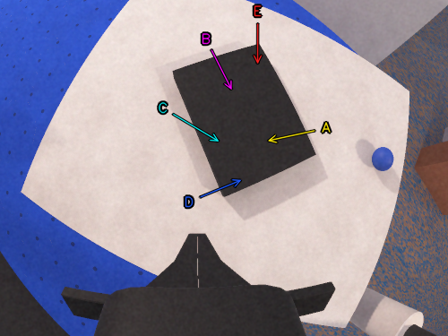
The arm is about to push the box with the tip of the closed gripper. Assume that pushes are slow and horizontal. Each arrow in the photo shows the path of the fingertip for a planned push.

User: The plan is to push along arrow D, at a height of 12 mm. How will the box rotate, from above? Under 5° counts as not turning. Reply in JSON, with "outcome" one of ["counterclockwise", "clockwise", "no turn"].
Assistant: {"outcome": "counterclockwise"}
